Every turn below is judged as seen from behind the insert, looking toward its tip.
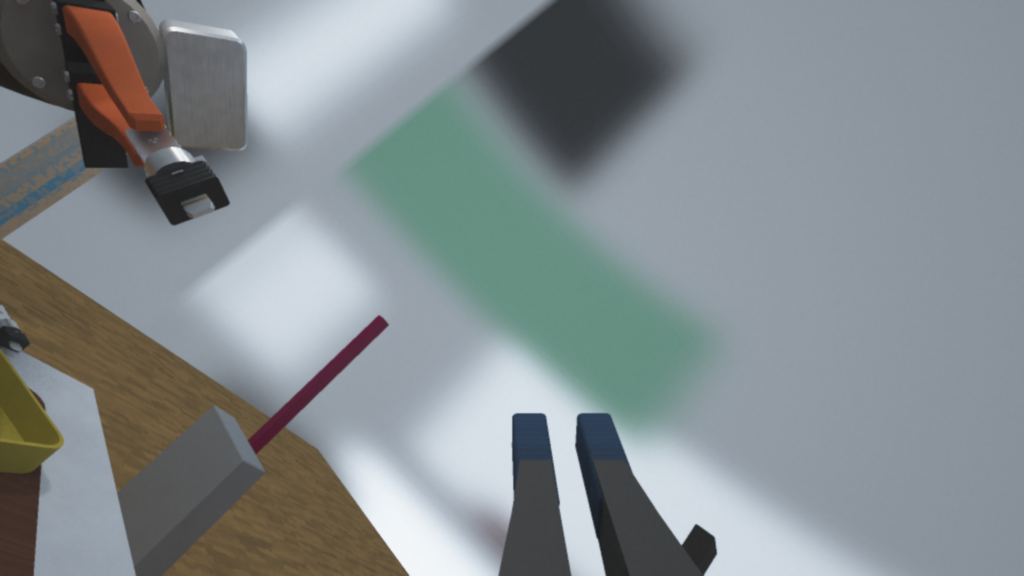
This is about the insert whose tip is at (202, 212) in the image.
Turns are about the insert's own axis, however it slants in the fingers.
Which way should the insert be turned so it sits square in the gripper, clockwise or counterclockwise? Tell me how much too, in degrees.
counterclockwise, 20°
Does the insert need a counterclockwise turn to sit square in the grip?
yes
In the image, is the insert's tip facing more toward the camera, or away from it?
toward
